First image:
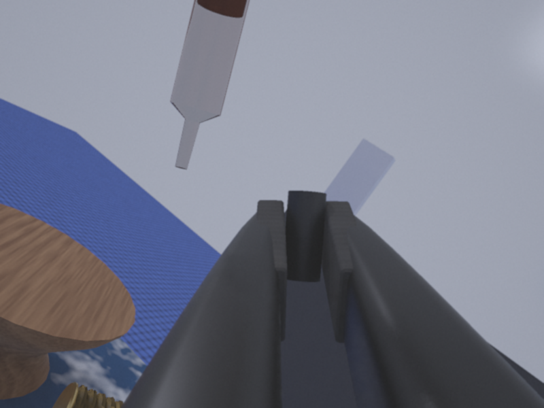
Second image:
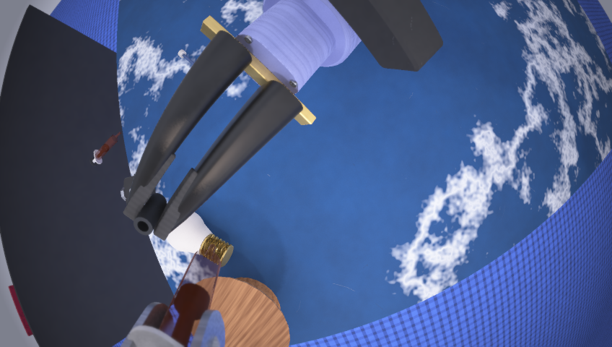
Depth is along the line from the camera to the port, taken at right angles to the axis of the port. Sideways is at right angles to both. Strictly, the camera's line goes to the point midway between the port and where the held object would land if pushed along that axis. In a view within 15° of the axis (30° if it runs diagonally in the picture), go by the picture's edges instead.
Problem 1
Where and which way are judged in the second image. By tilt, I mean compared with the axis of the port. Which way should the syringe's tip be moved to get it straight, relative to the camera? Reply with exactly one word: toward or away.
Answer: toward

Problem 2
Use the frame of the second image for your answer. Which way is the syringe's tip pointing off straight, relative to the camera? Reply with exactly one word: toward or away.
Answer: away

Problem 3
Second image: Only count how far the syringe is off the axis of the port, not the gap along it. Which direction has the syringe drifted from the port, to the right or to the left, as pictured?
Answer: It has drifted to the right.

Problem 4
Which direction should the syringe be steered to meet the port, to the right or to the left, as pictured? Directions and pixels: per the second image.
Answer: It should be steered to the left.

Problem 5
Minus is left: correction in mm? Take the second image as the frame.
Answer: -35.1 mm

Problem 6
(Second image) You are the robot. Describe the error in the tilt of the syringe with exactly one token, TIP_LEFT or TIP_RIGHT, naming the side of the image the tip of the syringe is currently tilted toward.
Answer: TIP_RIGHT

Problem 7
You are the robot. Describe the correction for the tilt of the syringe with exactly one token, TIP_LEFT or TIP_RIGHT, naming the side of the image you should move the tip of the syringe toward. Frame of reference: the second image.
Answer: TIP_LEFT

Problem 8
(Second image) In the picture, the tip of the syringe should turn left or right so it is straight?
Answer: left
